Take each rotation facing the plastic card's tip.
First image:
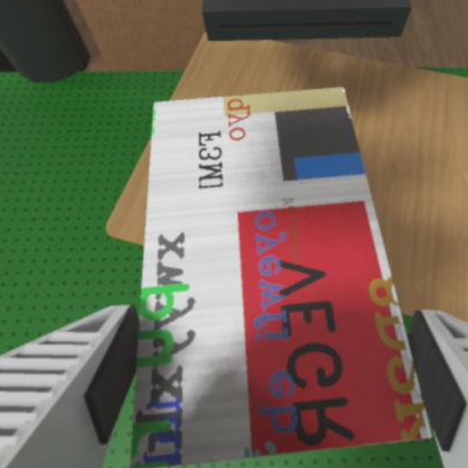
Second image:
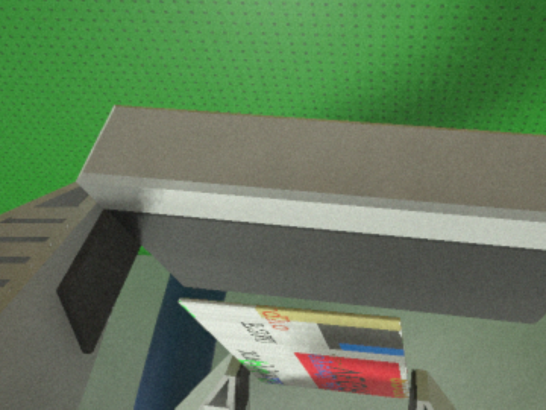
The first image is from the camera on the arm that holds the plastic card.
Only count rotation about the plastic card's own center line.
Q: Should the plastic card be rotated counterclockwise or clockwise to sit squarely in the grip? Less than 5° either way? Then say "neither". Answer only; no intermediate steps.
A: neither
